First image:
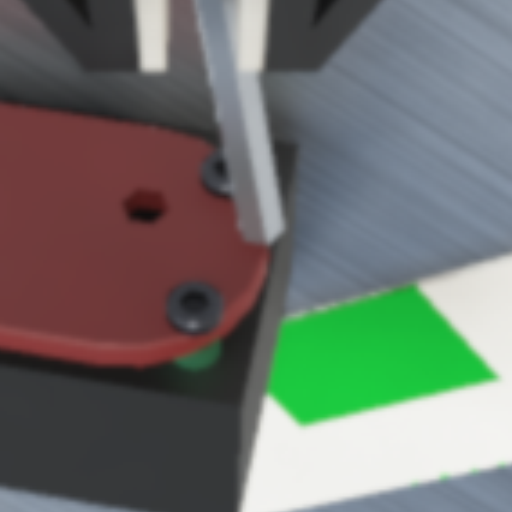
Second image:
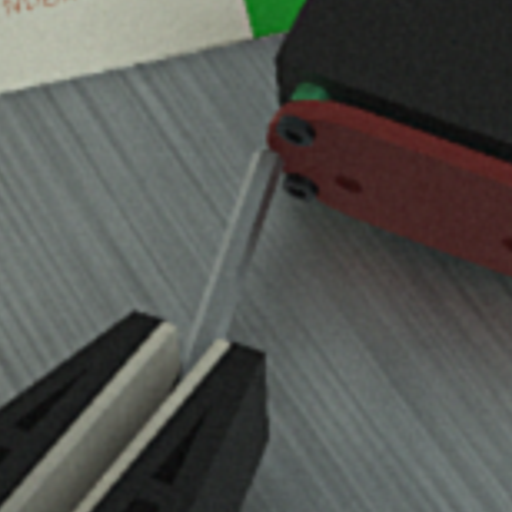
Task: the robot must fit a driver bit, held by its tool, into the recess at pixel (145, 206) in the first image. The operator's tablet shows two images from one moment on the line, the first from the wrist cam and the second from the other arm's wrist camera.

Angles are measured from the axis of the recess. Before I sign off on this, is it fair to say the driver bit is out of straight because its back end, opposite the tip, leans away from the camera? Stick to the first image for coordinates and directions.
No
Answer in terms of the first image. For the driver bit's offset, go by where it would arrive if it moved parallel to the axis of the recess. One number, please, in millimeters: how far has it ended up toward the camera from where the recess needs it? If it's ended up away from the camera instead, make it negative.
+3 mm
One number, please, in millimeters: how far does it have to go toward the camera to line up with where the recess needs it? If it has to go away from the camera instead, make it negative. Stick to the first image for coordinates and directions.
-3 mm
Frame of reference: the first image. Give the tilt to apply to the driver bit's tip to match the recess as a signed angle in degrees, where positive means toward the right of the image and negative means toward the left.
-8°
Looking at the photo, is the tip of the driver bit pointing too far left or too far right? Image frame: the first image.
It's pointing too far right.
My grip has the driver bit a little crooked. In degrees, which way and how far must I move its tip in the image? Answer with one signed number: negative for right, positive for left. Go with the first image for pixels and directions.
8°
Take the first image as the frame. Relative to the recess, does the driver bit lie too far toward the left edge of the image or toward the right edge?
It lies too far toward the right edge.
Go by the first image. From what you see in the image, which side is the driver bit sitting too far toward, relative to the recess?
The right
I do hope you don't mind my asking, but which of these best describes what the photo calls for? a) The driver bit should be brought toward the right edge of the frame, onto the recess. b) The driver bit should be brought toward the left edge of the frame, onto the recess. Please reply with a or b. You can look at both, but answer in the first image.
b
